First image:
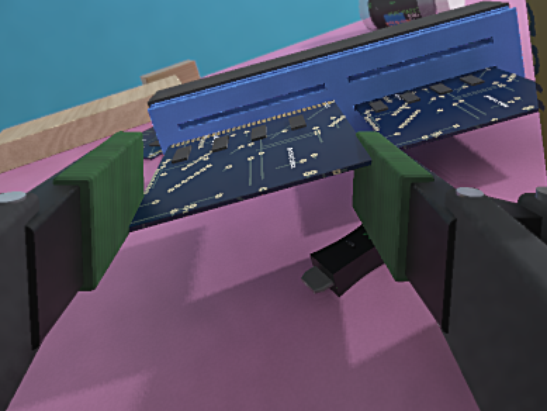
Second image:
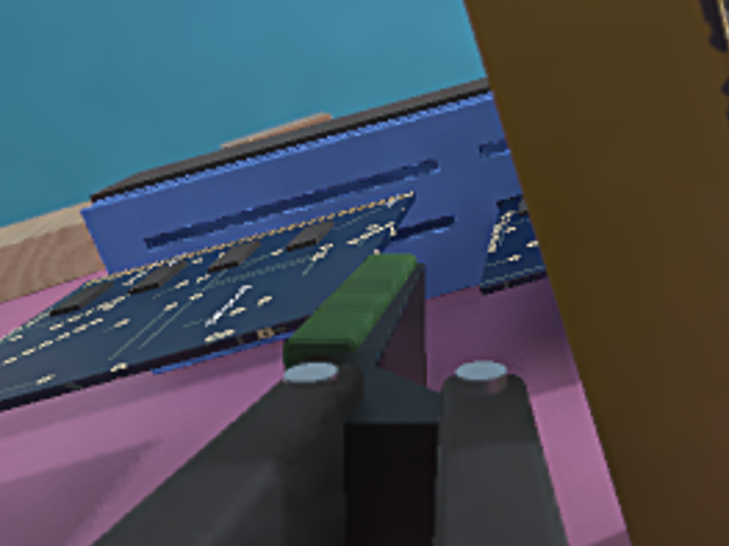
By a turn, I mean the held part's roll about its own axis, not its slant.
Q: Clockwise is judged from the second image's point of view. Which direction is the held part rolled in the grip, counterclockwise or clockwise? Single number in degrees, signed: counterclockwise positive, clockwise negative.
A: 17
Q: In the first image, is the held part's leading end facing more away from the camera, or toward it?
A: away
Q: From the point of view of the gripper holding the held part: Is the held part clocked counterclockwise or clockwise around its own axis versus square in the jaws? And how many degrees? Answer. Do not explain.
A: counterclockwise, 17°
